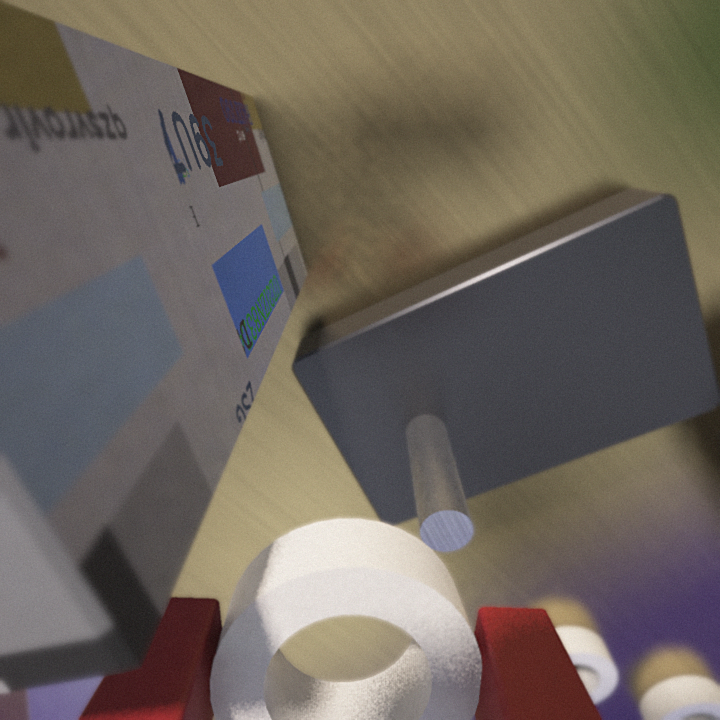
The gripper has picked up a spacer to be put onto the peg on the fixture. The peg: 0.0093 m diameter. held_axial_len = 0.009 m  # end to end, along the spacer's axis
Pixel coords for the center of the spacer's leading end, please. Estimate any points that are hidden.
(345, 622)

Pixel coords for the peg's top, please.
(446, 531)

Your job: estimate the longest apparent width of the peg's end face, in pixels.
54 px

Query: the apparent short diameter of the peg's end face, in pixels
41 px

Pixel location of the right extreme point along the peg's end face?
(473, 529)

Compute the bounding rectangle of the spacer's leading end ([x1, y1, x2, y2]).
[228, 517, 459, 717]

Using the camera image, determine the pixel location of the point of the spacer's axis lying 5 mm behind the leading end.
(347, 655)

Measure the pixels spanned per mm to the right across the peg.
5.8

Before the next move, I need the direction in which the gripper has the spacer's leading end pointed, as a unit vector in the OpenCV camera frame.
[-0.06, -0.22, 0.97]

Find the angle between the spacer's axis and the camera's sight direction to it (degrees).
40°

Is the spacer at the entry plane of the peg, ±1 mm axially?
No

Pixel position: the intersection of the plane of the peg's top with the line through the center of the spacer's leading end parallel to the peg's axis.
(351, 485)

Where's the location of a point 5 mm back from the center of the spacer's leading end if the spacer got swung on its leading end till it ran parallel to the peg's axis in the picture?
(343, 662)

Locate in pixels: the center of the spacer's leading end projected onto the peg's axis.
(477, 676)

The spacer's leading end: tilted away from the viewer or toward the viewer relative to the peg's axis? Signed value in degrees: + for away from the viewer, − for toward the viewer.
+11

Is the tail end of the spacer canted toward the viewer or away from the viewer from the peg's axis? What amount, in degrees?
Toward, 11°

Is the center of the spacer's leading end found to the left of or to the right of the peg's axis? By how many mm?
Left, 15.5 mm

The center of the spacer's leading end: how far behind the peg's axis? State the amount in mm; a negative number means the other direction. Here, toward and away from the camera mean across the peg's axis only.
-11.4
